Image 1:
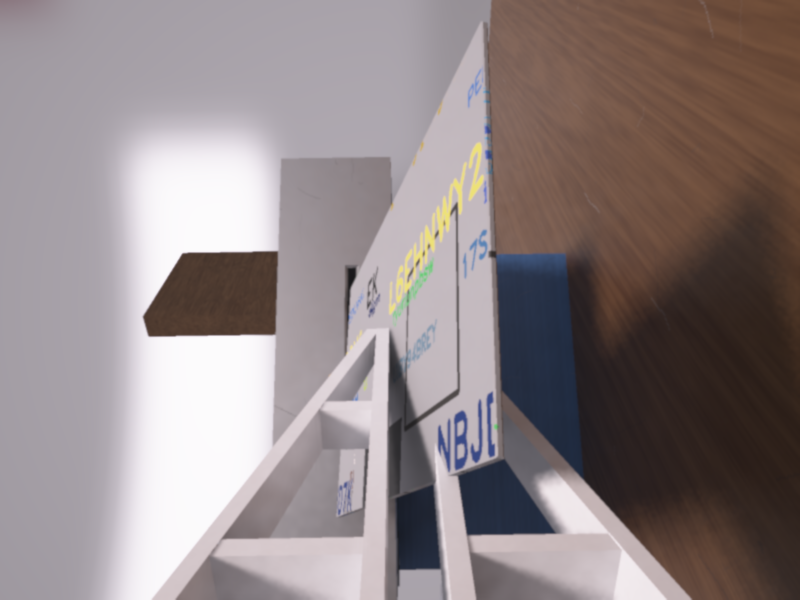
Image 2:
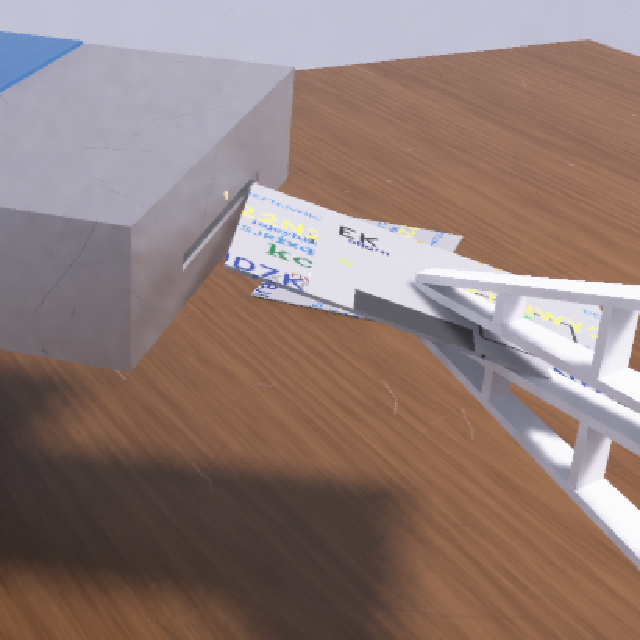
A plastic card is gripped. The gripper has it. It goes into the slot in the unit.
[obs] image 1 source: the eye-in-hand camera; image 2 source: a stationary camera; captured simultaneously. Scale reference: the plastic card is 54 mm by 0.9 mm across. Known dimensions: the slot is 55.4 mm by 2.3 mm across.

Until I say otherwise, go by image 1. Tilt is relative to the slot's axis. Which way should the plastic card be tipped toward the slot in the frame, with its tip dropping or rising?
rising

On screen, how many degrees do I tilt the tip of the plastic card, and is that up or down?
9°, up

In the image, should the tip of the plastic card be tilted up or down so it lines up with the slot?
up

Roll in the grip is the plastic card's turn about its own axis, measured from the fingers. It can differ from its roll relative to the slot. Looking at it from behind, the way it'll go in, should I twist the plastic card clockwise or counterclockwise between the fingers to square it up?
counterclockwise

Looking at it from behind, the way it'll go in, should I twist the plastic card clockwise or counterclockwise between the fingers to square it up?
counterclockwise

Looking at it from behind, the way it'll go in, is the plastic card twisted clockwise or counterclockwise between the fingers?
clockwise

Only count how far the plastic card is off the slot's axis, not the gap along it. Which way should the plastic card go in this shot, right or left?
It should go right.

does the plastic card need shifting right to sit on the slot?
yes

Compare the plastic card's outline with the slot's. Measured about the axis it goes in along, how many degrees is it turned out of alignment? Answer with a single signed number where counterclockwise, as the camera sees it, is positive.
-4 degrees

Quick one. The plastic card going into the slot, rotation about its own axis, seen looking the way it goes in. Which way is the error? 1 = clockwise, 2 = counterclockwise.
1

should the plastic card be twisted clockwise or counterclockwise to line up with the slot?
counterclockwise

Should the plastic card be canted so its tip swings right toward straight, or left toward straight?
Right

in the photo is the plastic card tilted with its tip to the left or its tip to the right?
left

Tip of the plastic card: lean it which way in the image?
Right

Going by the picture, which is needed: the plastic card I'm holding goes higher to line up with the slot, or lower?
higher
